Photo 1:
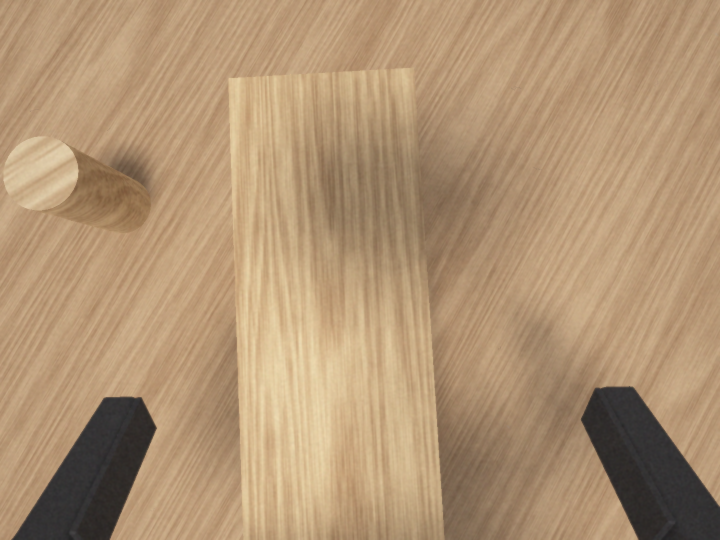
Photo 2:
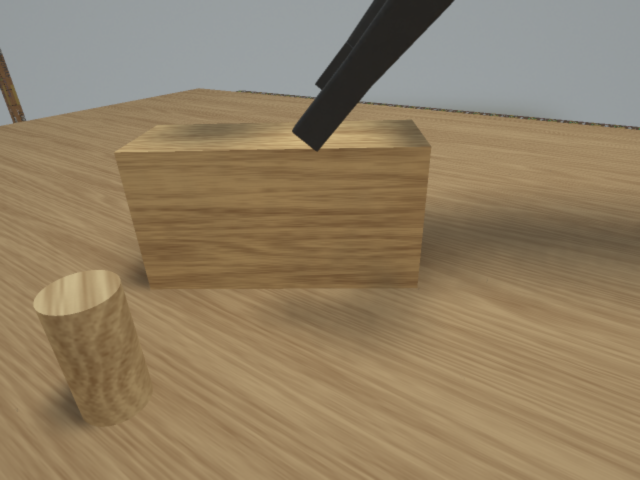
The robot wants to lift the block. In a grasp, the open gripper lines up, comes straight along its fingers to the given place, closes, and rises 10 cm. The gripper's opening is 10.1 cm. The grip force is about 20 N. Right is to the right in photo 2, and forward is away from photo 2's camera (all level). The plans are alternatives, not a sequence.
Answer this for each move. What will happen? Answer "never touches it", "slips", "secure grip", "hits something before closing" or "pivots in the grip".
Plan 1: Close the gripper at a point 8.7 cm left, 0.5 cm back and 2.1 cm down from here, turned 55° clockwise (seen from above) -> hits something before closing
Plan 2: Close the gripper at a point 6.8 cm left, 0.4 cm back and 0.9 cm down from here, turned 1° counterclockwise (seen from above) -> secure grip
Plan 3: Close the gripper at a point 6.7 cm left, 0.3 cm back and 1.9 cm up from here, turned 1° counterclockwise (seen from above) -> never touches it
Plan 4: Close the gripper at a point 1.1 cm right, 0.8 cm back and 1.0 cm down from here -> secure grip
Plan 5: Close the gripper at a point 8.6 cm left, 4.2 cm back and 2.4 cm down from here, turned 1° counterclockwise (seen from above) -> hits something before closing
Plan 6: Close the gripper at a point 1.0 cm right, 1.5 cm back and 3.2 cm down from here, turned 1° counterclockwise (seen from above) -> secure grip
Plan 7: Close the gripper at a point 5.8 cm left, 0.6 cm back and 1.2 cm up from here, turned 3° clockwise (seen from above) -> never touches it
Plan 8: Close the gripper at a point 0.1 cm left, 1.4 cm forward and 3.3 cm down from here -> secure grip
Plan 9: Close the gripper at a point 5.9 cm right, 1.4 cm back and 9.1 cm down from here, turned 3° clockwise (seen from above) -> hits something before closing
